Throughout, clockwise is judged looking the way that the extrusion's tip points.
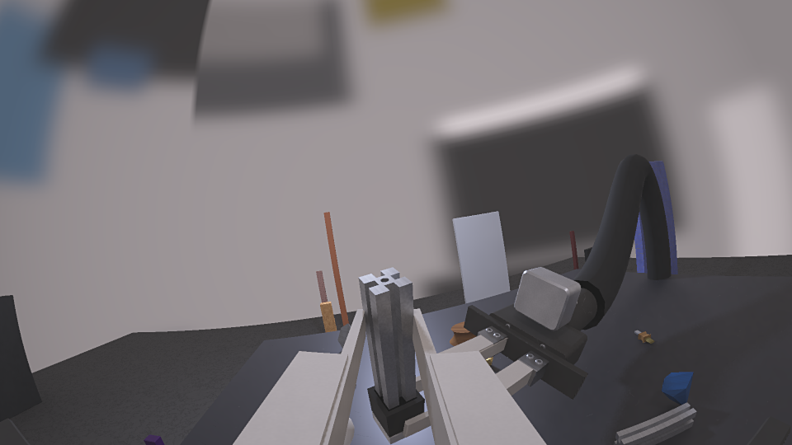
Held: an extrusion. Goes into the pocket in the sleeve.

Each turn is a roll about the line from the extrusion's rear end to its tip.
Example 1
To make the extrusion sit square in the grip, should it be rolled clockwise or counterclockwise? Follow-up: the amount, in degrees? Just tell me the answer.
clockwise, 28 deg

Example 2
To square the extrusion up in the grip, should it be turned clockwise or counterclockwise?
clockwise
